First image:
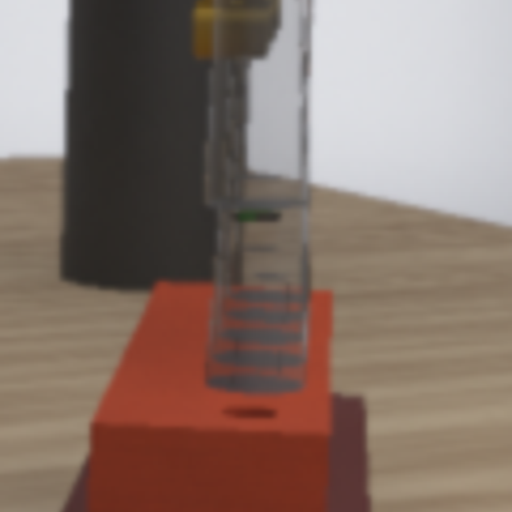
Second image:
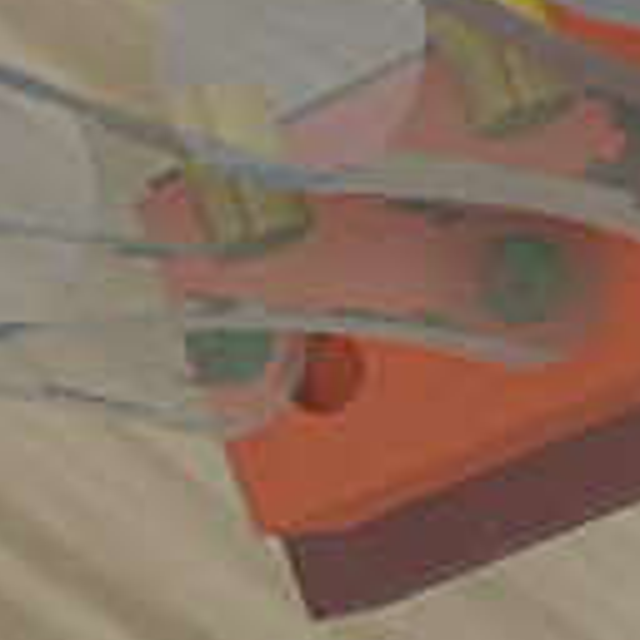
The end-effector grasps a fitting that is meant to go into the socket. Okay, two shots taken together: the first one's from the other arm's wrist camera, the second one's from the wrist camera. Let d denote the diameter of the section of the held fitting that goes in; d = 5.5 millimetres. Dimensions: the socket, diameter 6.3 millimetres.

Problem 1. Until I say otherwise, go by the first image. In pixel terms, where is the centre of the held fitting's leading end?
[257, 248]
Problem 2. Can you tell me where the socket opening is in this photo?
[249, 412]
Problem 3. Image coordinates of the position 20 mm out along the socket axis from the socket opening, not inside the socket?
[256, 235]
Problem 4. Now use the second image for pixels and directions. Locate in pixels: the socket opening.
[322, 370]
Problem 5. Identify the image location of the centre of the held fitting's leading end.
[253, 346]
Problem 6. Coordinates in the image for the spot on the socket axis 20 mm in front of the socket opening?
[194, 365]
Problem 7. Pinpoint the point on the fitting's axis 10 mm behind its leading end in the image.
[182, 335]
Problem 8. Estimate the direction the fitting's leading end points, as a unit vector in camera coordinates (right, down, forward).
[0.40, 0.06, 0.92]
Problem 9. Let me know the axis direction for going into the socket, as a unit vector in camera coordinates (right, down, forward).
[0.39, 0.02, 0.92]
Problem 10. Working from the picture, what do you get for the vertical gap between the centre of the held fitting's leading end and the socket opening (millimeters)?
18.1
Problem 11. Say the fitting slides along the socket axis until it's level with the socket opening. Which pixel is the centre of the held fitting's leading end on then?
[364, 352]
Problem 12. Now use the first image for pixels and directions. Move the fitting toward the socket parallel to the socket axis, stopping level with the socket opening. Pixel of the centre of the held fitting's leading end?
[251, 406]
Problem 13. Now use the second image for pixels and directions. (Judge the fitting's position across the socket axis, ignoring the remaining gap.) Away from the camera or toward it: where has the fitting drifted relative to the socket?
Toward it
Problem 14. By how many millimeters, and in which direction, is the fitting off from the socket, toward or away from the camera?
3.1 mm toward the camera
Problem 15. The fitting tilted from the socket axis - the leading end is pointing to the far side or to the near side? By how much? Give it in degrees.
0°
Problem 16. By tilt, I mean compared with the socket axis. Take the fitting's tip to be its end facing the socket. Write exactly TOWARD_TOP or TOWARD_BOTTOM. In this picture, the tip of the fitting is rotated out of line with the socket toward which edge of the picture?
TOWARD_BOTTOM
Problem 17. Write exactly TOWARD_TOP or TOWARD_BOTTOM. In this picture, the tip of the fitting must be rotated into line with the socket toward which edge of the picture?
TOWARD_TOP
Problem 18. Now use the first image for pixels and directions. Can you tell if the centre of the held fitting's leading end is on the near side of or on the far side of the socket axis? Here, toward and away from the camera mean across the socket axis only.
far side
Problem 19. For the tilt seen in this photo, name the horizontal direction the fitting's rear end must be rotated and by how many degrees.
Right, 2°
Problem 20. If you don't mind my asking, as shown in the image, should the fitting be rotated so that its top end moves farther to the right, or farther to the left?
Its top end should move 2° farther to the right.
